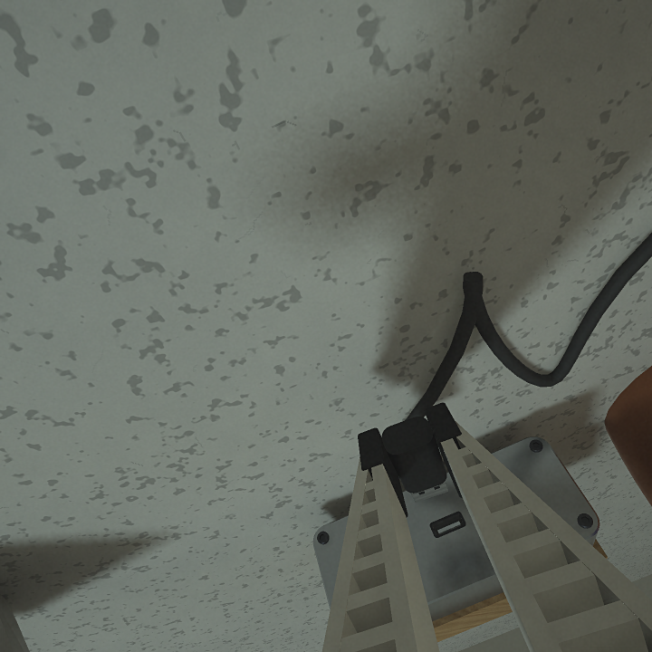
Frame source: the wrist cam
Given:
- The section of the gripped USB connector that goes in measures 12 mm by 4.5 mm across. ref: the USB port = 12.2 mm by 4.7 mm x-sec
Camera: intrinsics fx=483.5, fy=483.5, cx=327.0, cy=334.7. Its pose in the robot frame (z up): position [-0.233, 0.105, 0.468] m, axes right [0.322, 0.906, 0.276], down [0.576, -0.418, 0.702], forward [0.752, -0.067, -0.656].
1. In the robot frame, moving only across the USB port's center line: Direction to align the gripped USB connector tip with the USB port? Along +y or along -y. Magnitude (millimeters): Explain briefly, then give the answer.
Move right ≈ 0.5 mm, along [0.00, 1.00, -0.02]
Move to the far side ≈ 0.7 mm, along [0.00, -0.02, -1.00]
y: 0.5 × 1.0 + 0.7 × -0.02 = 0.5 mm
Answer: +y, 0.5 mm
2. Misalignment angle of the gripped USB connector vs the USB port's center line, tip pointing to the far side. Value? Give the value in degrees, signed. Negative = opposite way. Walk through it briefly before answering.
If it were straight, the gripped USB connector would be seen about 20° from end-on
It's seen about 25° from end-on
Its back end leans 25 - 20 = 5° to the far side, so its tip points to the near side
Answer: -5
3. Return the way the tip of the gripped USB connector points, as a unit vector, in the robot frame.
[1.00, -0.03, 0.07]
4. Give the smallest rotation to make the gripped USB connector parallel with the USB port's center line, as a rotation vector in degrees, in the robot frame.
[0, 4, 1]
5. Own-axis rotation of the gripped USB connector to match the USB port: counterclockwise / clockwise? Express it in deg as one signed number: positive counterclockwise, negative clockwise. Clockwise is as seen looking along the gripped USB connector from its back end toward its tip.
4
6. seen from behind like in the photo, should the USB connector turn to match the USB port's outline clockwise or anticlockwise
anticlockwise
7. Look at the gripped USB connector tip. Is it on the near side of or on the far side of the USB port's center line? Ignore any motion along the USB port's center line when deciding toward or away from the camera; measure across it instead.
near side
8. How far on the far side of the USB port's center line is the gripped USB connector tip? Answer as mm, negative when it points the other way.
-0.7
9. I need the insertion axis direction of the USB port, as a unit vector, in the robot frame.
[1.00, 0.00, 0.00]
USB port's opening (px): [447, 524]
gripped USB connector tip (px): [430, 491]
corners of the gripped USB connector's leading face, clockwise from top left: [411, 491], [444, 479], [449, 491], [415, 503]
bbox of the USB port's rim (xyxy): [431, 513, 464, 536]
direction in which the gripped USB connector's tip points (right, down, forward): [0.32, 0.64, 0.70]
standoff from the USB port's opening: 43.3 mm
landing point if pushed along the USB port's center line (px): [447, 526]
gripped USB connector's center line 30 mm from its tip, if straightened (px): [413, 457]
